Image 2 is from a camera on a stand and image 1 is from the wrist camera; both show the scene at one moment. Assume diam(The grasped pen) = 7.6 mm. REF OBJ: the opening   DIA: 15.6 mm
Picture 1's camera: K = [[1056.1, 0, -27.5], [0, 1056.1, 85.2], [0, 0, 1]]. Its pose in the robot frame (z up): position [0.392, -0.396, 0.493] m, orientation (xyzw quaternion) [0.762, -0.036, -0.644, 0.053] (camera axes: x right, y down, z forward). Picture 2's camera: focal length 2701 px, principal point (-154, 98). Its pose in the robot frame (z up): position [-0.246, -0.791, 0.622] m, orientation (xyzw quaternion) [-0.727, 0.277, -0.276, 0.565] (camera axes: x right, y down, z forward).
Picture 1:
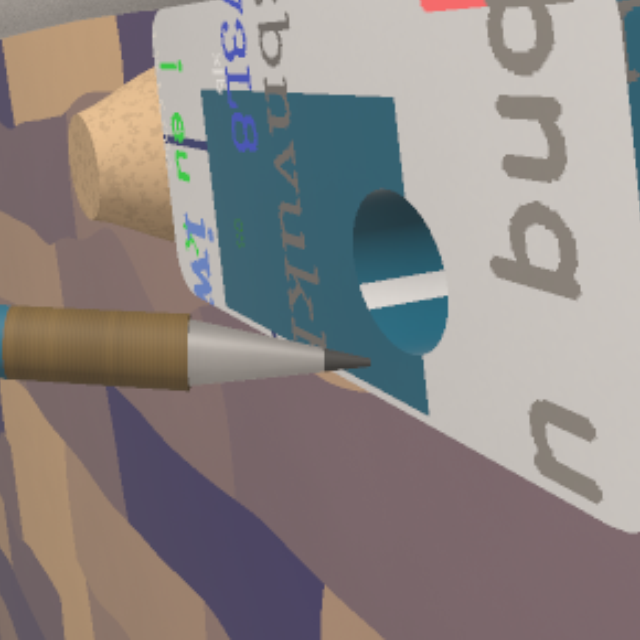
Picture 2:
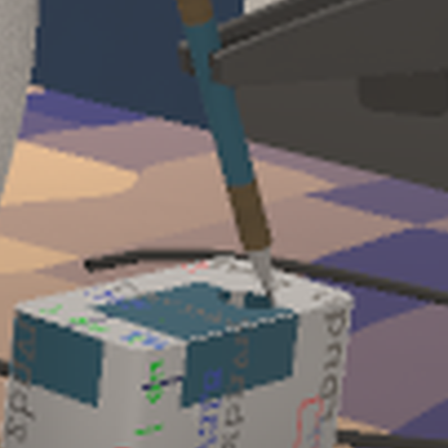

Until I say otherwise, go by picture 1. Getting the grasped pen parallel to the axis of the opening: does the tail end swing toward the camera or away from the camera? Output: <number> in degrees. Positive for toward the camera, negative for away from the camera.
22

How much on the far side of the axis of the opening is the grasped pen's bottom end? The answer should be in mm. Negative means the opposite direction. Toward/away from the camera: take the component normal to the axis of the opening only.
5.4

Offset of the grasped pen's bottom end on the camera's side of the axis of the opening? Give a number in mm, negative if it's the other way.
-5.4
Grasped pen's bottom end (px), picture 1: (370, 362)
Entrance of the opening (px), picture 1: (396, 271)
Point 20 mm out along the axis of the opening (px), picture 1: (196, 305)
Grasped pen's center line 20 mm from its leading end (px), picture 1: (160, 350)
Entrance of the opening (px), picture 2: (247, 299)
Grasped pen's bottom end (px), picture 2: (272, 302)
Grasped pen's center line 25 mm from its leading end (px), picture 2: (249, 215)
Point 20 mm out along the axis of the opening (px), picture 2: (257, 221)
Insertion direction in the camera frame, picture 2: [-0.09, 0.97, 0.21]
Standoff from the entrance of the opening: 2.3 mm
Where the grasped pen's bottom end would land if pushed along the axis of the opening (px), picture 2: (271, 310)
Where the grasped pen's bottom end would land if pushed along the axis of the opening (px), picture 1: (391, 358)
